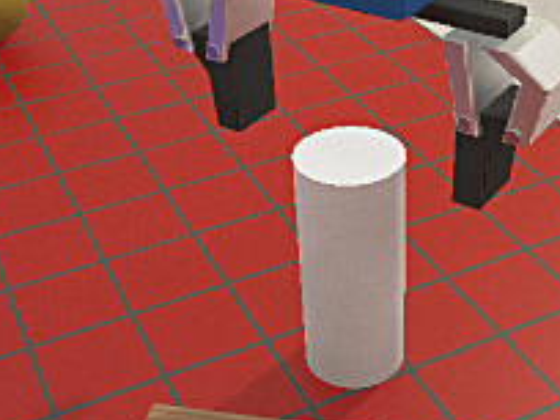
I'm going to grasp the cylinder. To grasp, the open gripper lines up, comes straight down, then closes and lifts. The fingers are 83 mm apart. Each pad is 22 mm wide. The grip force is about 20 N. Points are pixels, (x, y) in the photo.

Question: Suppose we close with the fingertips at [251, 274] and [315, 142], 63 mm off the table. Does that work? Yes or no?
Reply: No
